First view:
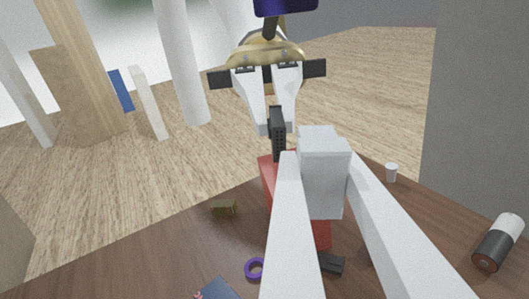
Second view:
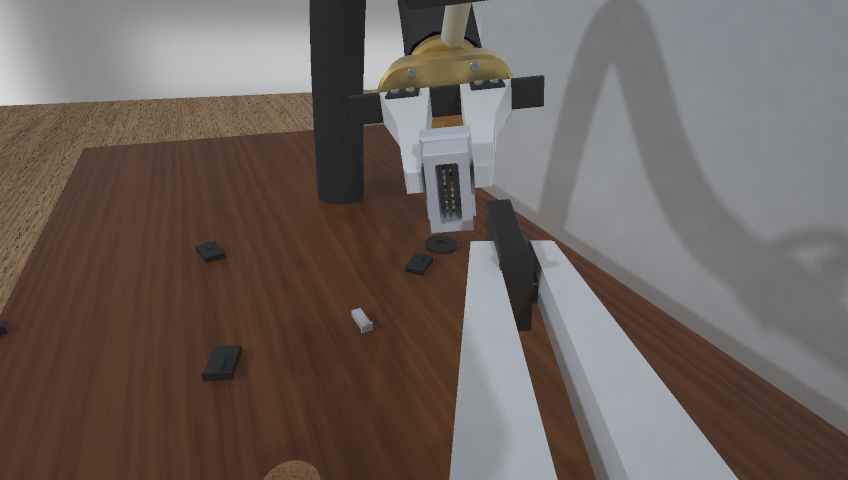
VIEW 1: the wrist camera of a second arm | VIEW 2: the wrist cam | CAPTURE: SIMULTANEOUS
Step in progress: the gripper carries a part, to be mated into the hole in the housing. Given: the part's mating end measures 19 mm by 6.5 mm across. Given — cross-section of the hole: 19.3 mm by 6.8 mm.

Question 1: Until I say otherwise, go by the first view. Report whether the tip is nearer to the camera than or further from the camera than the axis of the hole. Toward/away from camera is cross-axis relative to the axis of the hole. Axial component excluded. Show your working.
The first view: tip at [279, 145], hole at [312, 153]
The second view: tip at [498, 231], hole at [449, 194]
Let g be the gap along the axis, d the offset away from the first view's camera, and s the offset to the right in the first view
s ≈ -13.5 mm
In the first view it looks 7.8 mm out along the axis: 0.54 g - 0.84 d - 0.09 s = 7.8
In the second view it looks 10.3 mm out along the axis: 0.39 g + 0.91 d - 0.14 s = 10.3
Solving: g = 15.9 mm, d = 2.4 mm
=> further

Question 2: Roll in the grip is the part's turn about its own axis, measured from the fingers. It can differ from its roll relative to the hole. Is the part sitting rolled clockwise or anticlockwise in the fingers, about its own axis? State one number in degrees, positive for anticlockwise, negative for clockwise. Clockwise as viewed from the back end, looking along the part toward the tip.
4

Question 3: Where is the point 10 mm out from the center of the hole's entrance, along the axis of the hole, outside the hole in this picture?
[309, 141]

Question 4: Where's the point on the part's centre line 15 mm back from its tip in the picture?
[277, 132]

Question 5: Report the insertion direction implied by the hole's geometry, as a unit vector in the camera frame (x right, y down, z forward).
[0.01, 0.49, -0.87]

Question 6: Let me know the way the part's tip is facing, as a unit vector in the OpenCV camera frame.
[0.04, 0.46, -0.89]

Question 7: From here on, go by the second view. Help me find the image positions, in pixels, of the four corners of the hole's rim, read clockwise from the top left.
[434, 165], [458, 162], [462, 222], [440, 224]

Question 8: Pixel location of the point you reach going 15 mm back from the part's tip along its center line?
[506, 261]

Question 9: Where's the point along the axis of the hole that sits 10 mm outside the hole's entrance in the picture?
[449, 208]

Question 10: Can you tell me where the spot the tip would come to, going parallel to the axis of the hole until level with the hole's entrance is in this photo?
[492, 206]

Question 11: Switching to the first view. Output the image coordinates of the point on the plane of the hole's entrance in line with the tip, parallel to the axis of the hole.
[281, 164]

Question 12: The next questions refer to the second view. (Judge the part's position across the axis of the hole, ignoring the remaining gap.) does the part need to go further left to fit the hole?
yes

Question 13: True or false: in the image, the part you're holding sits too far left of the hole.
False
